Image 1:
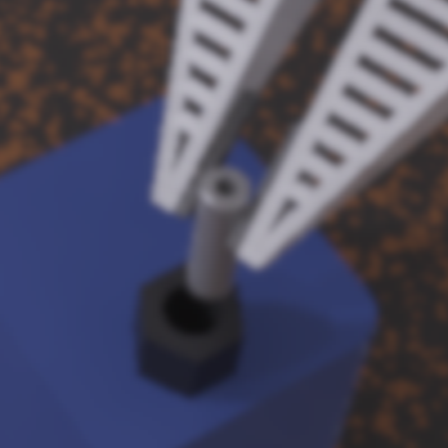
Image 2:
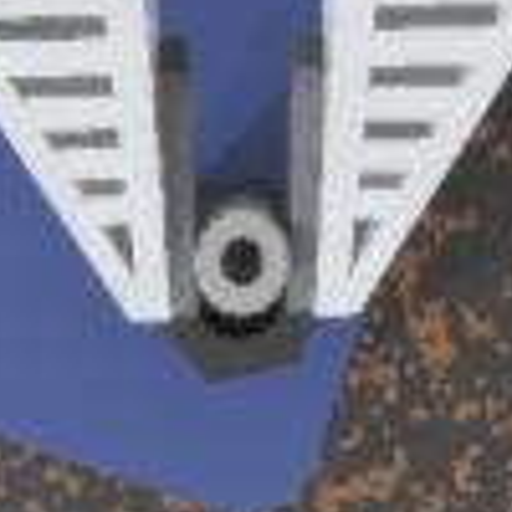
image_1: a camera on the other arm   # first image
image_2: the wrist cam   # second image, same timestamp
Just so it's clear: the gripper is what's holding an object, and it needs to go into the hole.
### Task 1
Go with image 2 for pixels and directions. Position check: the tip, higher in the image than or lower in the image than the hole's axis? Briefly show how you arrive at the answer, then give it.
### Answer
Tip at (242, 243), hole at (238, 285)
Gap along the axis ≈ 5.0 mm
Pushed straight in, it lands at (240, 240)
Its miss has a component of 44.9 px up in the image
Scale that way ≈ 12.36 px/mm
Offset = 44.9 / 12.36 = 3.6 mm
Final answer: Higher
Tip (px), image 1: (210, 278)
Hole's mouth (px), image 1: (191, 310)
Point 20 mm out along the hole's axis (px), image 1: (205, 239)
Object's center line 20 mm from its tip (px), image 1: (223, 203)
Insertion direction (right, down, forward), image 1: [0.00, 0.65, 0.76]
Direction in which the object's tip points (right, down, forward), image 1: [0.02, 0.66, 0.75]
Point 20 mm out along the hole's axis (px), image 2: (244, 305)
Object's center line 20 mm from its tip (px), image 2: (242, 258)
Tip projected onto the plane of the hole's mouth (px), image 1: (206, 295)
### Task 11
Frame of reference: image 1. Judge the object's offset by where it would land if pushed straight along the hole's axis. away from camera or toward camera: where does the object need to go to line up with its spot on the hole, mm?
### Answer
toward camera, 3.2 mm
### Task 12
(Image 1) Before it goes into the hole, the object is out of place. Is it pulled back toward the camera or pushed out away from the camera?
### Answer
Pushed out
